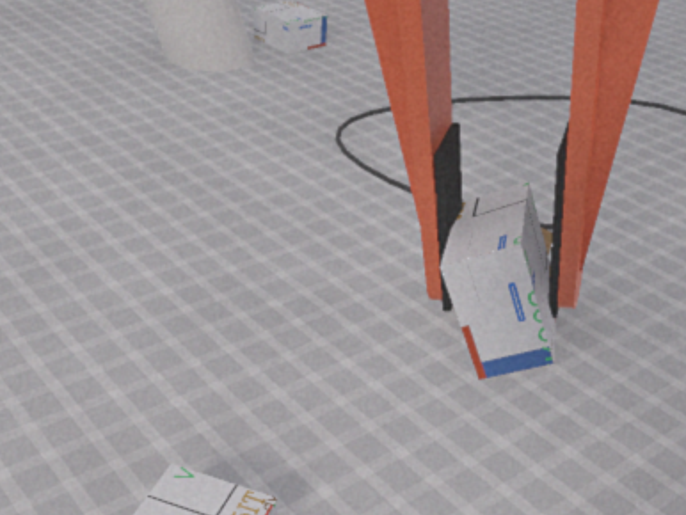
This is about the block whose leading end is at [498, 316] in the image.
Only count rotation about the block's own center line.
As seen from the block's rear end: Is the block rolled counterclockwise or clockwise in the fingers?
Clockwise
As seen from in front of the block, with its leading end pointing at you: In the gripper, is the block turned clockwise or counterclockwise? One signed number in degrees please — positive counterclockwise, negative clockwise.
17
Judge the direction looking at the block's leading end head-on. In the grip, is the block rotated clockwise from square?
No
